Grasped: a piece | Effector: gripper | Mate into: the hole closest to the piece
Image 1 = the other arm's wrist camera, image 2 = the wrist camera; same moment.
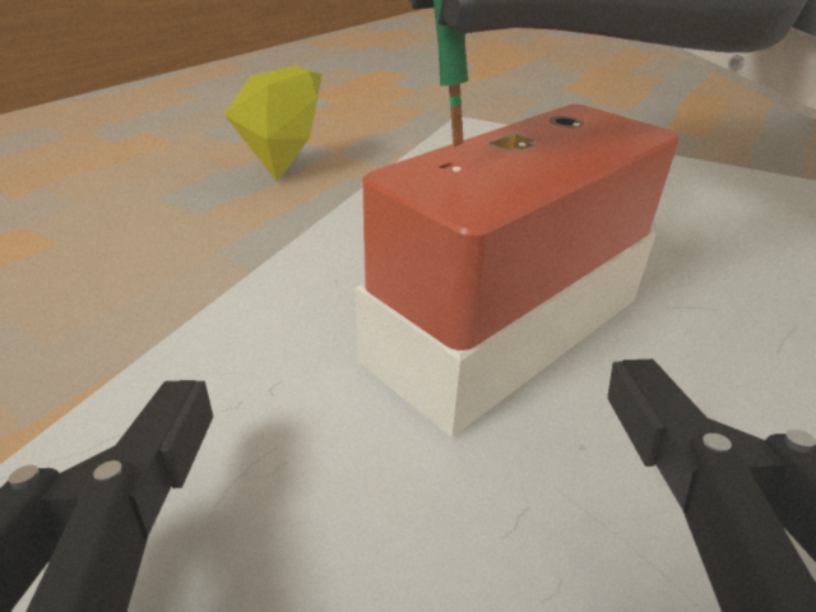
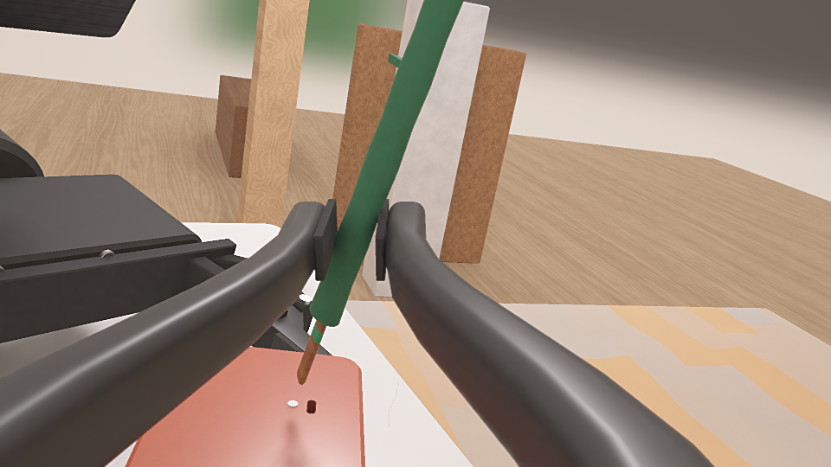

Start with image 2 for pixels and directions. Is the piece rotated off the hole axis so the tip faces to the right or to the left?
Left

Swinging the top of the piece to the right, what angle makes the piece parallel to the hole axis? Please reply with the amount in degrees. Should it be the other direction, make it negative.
-11
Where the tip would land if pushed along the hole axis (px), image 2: (296, 407)
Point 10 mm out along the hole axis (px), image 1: (449, 127)

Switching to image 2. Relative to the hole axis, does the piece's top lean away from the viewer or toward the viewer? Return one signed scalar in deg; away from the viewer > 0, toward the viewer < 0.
+1
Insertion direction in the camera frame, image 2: [-0.18, 0.93, 0.31]
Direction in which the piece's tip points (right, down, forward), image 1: [0.11, 0.87, 0.48]
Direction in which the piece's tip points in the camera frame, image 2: [-0.36, 0.89, 0.27]
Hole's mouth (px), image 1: (446, 165)
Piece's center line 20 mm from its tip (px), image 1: (452, 58)

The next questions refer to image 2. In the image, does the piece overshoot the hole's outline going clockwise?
No.

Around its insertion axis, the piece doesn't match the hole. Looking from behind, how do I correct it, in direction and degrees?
Clockwise by 13°
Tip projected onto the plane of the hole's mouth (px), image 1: (456, 168)
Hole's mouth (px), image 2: (311, 406)
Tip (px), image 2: (300, 379)
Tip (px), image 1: (458, 144)
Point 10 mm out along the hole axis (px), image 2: (318, 362)
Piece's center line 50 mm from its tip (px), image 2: (390, 140)

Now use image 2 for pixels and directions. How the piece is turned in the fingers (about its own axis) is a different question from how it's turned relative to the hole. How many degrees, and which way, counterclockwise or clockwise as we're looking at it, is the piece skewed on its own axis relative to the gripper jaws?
19 degrees counterclockwise

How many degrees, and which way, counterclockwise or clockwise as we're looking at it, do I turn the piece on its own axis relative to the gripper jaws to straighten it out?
19 degrees clockwise
